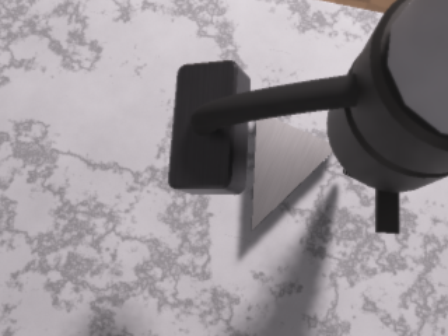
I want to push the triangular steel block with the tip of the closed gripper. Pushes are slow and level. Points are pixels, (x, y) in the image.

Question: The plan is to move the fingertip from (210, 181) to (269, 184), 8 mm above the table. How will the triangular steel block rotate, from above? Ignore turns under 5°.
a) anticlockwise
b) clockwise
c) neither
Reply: a

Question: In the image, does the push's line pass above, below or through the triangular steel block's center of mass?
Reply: Below it

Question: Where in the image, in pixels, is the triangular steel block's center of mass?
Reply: (281, 164)
